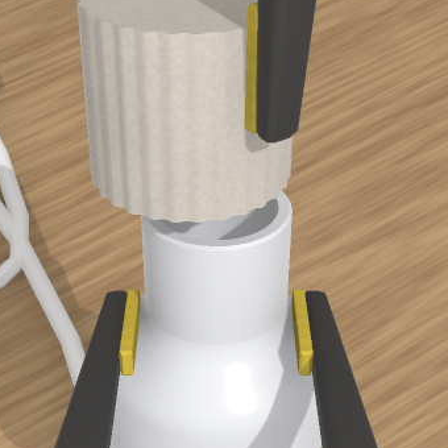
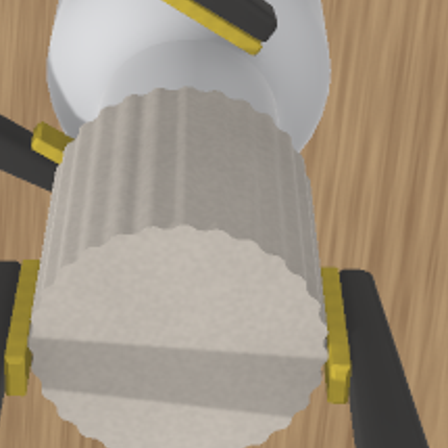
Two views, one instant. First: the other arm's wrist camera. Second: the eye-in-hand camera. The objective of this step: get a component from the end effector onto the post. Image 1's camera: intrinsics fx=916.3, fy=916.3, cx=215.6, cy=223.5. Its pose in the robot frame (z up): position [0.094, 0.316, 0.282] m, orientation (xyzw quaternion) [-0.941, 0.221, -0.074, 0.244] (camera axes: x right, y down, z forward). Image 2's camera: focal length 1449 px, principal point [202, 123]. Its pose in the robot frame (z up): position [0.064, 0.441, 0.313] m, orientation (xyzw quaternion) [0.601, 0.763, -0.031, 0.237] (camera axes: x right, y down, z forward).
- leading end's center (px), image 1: [190, 169]
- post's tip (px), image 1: [216, 205]
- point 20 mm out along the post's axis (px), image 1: [217, 92]
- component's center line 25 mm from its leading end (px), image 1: [188, 13]
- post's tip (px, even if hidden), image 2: [186, 196]
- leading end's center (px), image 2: [182, 200]
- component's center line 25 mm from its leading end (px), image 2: [178, 332]
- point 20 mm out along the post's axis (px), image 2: [184, 293]
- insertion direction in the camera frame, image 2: [0.00, -0.50, 0.86]
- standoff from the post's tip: 9 mm
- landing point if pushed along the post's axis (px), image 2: [183, 161]
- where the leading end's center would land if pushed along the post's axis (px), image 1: [191, 215]
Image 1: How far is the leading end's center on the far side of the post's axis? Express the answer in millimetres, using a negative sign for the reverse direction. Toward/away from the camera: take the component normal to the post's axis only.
-3
